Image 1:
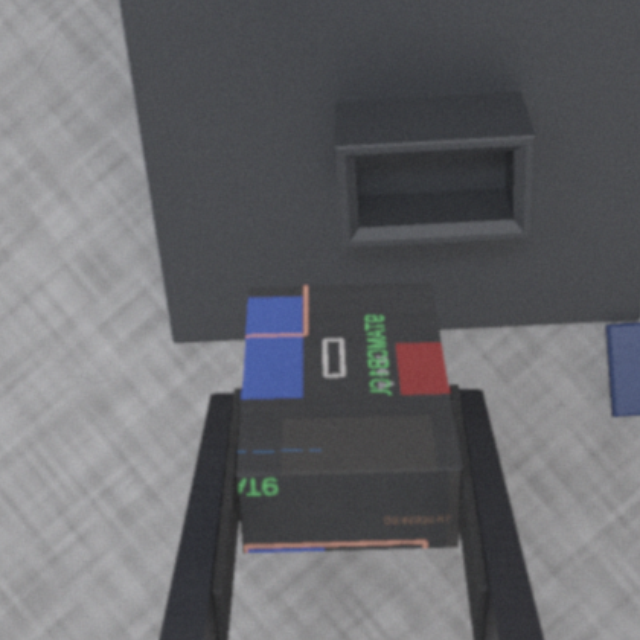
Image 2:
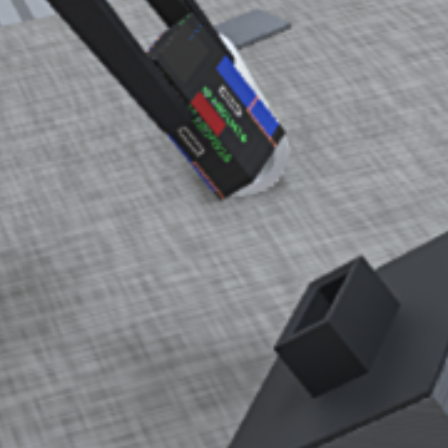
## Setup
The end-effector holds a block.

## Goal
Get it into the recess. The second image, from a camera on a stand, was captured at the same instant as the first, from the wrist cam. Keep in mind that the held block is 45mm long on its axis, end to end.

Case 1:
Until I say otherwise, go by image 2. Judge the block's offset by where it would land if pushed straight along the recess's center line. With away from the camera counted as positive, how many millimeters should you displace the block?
-15 mm

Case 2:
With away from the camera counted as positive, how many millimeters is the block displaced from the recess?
15 mm

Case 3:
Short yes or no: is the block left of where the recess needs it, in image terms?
No
